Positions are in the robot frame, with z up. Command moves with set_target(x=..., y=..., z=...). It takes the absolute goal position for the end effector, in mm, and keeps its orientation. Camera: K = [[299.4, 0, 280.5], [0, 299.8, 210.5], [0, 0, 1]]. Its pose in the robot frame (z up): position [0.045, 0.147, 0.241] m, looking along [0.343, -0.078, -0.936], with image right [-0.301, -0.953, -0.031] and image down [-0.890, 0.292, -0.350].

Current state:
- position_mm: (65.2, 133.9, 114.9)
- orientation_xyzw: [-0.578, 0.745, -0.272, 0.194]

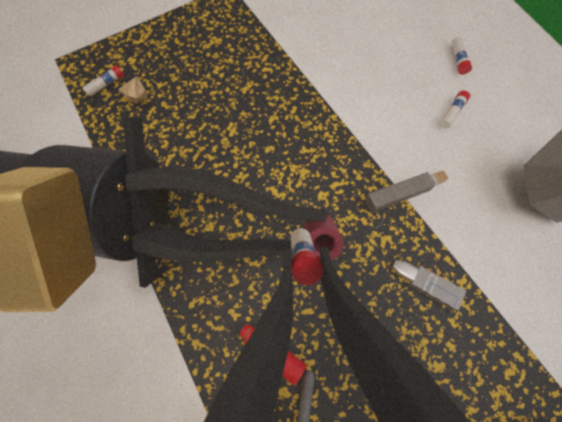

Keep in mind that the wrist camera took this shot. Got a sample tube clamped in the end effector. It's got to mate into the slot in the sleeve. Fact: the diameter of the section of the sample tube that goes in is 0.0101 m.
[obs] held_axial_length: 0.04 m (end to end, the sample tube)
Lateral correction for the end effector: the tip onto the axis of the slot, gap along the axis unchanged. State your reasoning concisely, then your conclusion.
Now at (65.2, 133.9, 114.9)
Move by (-8.3, -10.9, -3.8)
x: 65.2 - 8.3 = 56.9
y: 133.9 - 10.9 = 123.0
z: 114.9 - 3.8 = 111.1
=> set_target(x=56.9, y=123.0, z=111.1)
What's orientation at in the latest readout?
[-0.578, 0.745, -0.272, 0.194]
